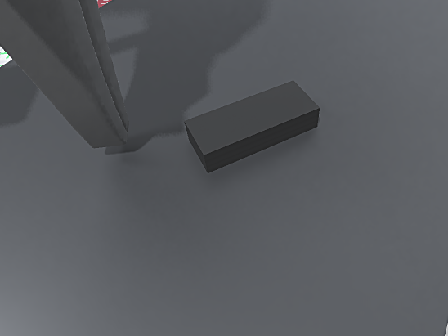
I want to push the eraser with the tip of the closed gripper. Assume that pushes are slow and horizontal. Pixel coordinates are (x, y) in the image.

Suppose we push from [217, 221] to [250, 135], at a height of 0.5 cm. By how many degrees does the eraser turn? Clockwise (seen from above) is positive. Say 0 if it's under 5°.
21
